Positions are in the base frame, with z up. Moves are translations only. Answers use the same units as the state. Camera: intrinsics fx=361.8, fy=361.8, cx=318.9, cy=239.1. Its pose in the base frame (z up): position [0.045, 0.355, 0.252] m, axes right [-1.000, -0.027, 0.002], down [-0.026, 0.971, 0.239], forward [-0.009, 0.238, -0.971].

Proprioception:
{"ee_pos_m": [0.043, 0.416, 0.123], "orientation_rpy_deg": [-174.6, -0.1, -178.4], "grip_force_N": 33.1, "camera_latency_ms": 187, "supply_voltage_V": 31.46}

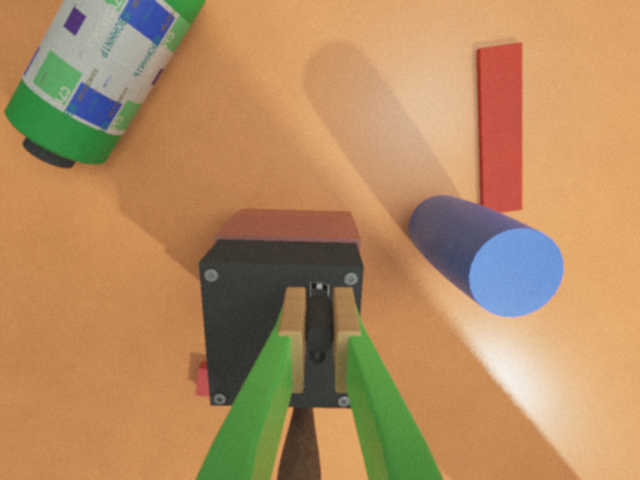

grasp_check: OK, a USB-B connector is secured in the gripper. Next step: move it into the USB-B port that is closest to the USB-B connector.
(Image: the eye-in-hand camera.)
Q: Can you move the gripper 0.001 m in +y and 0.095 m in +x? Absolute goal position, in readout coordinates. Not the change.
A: [0.138, 0.417, 0.123]

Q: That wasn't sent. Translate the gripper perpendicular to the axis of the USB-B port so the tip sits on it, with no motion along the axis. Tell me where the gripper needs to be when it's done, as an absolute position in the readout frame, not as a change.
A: [0.043, 0.416, 0.123]
